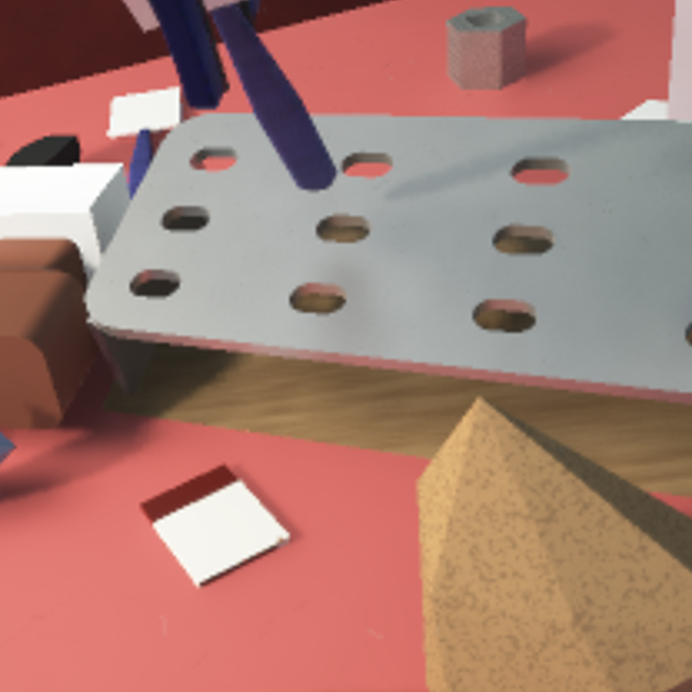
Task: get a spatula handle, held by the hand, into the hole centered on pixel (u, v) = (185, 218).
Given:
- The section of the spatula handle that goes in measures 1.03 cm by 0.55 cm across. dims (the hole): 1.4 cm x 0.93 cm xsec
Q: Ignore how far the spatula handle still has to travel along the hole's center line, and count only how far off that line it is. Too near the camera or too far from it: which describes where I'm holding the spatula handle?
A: Too near the camera.

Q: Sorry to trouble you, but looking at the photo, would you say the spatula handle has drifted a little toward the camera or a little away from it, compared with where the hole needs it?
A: toward

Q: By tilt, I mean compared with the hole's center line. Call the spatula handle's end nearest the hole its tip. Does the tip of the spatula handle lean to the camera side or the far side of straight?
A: It leans to the far side, by 17°.

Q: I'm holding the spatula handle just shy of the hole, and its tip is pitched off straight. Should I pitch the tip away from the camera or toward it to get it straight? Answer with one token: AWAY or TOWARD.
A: TOWARD

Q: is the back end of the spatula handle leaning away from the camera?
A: no

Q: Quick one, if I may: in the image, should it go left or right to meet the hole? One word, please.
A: left

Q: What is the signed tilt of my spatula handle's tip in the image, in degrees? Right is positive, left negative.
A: 9°

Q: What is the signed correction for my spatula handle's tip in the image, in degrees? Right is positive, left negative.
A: -9°

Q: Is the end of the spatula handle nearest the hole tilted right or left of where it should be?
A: right
